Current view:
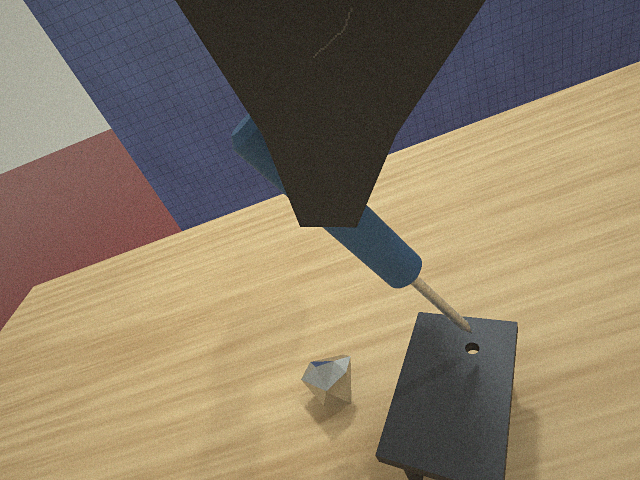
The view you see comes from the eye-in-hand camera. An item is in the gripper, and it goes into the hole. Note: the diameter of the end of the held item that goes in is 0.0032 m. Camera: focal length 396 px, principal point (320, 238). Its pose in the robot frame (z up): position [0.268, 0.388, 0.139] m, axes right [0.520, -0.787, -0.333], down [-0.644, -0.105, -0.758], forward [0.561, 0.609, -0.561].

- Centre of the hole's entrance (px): (472, 348)
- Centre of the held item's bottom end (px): (471, 332)
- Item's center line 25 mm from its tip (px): (426, 291)
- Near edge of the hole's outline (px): (473, 353)
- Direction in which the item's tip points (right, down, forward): [0.68, 0.58, 0.45]
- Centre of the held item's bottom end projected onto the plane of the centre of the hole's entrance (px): (474, 346)
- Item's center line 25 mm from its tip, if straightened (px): (460, 276)

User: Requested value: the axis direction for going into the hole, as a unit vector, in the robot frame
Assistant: [0.00, 0.00, -1.00]

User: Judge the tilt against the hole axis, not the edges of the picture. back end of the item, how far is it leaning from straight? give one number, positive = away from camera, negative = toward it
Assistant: -5°

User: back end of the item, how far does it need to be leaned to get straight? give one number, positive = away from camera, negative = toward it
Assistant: +5°

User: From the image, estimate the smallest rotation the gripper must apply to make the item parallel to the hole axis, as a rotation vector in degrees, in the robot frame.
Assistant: [19, 14, 0]

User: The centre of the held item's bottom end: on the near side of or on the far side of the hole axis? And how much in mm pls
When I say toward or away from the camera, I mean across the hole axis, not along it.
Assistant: 0.4 mm to the far side

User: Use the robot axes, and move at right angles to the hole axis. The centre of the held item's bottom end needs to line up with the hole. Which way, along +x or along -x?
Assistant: -x
